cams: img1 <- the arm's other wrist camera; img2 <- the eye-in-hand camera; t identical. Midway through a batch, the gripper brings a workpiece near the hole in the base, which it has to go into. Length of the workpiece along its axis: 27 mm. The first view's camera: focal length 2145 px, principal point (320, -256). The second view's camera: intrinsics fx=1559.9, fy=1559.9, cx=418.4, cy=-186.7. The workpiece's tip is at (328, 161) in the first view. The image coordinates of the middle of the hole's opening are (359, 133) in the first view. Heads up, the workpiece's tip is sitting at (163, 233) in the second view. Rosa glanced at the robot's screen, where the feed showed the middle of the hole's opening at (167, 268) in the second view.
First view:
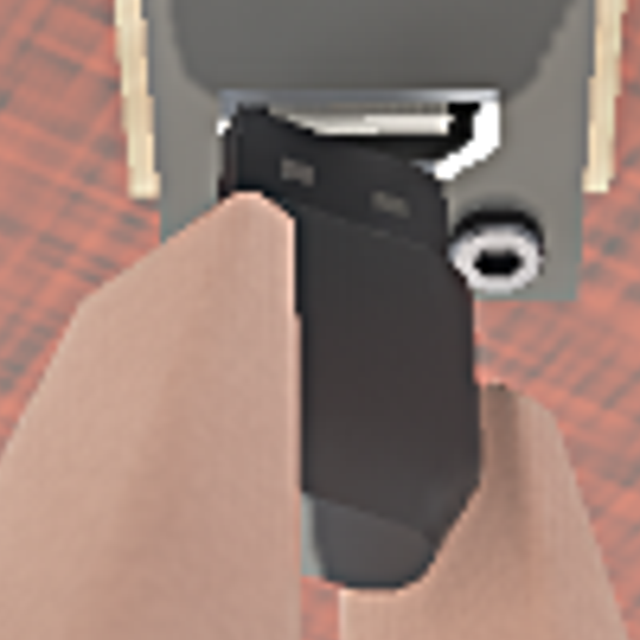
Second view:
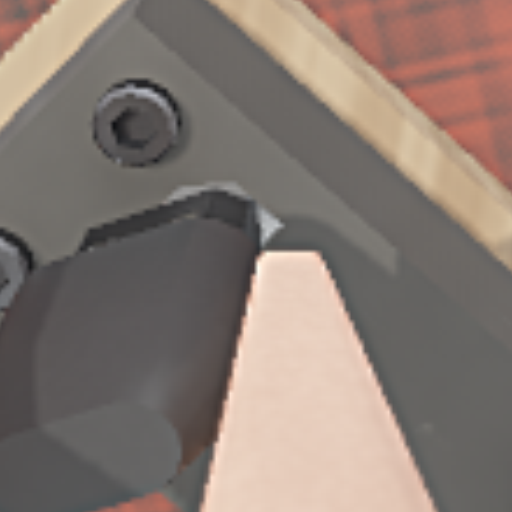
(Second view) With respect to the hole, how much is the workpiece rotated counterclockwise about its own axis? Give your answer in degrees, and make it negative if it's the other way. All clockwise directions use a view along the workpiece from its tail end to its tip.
-27
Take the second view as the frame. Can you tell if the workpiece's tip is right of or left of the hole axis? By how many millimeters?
left, 1.1 mm
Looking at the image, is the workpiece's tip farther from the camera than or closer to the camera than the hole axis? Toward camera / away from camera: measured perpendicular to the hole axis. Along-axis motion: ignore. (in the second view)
closer
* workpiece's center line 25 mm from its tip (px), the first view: (325, 501)
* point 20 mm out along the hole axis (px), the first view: (361, 394)
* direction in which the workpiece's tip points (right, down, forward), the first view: [0.01, -0.55, 0.84]
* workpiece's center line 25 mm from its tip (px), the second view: (88, 439)
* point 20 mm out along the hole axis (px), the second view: (113, 431)
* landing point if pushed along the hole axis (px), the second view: (163, 232)
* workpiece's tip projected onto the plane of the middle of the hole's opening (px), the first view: (328, 159)
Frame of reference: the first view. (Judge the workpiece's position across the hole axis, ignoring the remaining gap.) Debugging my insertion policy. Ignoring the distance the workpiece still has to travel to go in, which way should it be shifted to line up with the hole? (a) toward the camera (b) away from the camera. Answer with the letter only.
a
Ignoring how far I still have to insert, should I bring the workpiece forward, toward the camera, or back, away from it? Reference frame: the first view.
I should bring it forward.
